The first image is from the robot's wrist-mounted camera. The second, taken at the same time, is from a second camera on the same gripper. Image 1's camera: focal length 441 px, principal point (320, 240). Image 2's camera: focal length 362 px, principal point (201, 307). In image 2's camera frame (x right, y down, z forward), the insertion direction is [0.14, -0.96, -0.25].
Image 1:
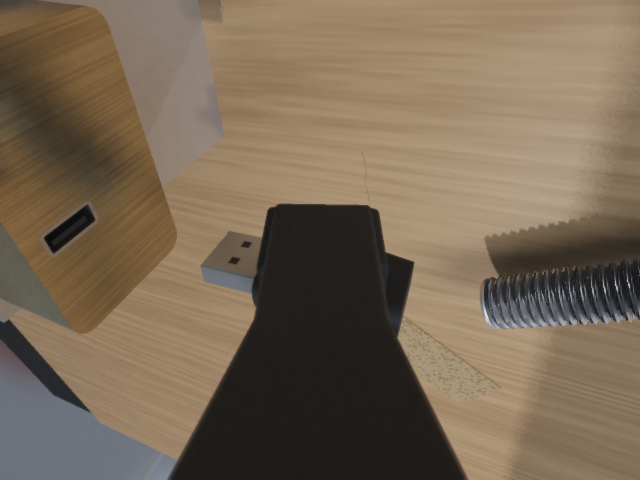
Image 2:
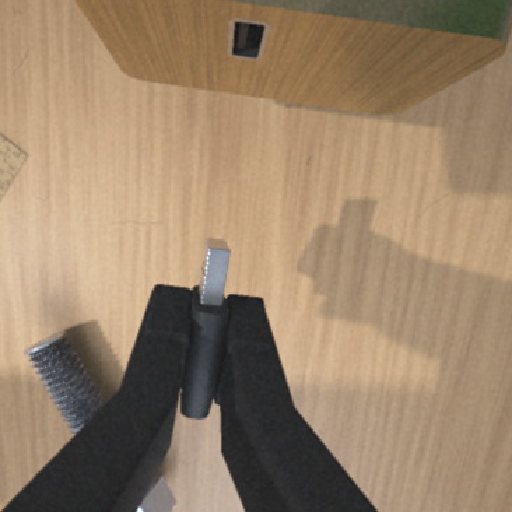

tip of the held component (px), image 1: (216, 255)
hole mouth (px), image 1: (70, 228)
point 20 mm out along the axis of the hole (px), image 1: (141, 252)
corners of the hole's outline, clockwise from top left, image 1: (42, 237), (87, 203), (95, 220), (53, 254)
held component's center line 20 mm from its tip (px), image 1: (308, 276)
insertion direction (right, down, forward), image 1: [-0.91, -0.26, 0.32]
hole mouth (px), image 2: (247, 41)
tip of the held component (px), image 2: (217, 243)
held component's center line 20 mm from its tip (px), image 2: (204, 329)
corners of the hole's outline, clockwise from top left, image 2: (234, 20), (265, 24), (257, 58), (231, 54)
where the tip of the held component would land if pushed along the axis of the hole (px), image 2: (246, 54)
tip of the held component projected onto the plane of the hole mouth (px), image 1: (87, 214)
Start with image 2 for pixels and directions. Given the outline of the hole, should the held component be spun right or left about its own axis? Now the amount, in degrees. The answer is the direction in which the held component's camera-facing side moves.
5 degrees left
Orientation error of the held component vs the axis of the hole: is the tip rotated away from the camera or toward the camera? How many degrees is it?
6 degrees toward
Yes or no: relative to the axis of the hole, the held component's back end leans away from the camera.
yes
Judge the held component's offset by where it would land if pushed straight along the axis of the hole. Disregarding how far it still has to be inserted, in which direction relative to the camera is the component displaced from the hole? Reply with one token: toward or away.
away
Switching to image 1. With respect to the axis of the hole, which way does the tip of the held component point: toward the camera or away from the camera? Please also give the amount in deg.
3 degrees toward
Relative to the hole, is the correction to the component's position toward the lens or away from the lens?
Toward the lens
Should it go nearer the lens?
Yes
